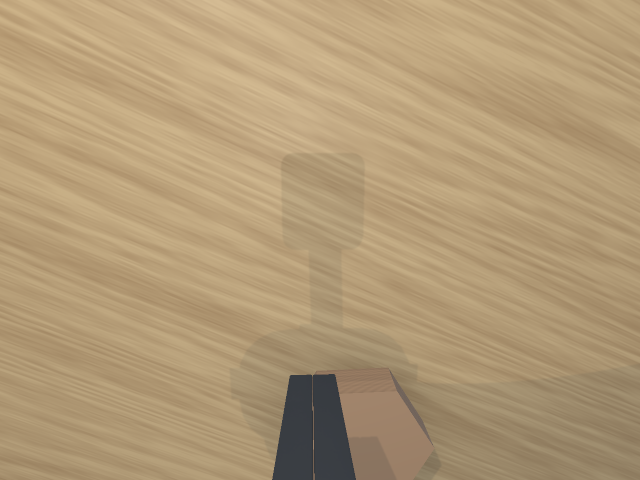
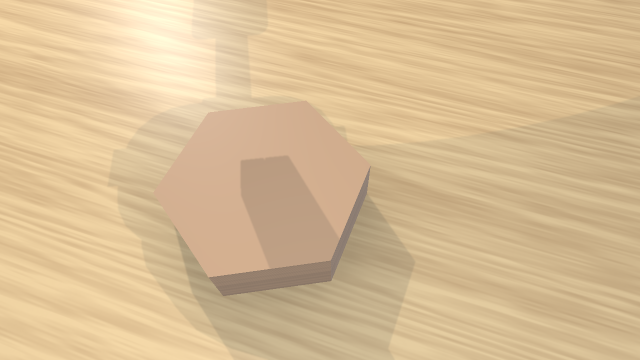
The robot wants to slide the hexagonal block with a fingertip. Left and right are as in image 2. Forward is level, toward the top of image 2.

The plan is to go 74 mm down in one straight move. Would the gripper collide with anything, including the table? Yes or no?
Yes
